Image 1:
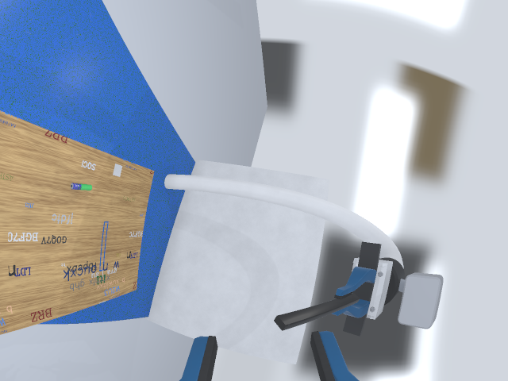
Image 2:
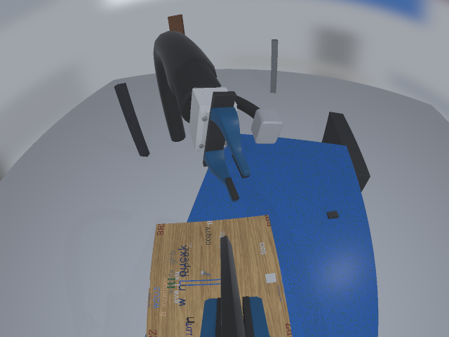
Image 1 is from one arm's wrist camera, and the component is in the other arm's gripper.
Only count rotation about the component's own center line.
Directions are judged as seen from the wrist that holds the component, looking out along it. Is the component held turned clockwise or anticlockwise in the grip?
Anticlockwise

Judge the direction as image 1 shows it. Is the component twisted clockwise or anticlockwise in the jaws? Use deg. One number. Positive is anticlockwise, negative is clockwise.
-23

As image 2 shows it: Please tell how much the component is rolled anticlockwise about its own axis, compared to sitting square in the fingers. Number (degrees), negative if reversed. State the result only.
23
